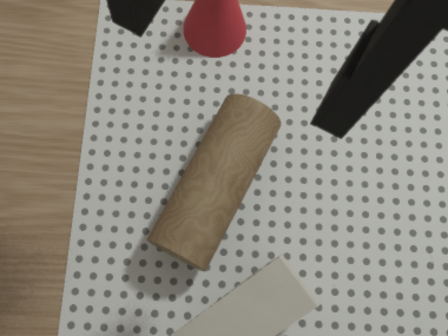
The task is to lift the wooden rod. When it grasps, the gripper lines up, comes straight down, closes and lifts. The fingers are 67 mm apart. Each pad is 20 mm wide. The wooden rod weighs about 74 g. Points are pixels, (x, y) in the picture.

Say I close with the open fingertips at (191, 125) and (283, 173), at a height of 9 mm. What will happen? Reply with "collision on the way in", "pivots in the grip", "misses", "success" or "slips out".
success
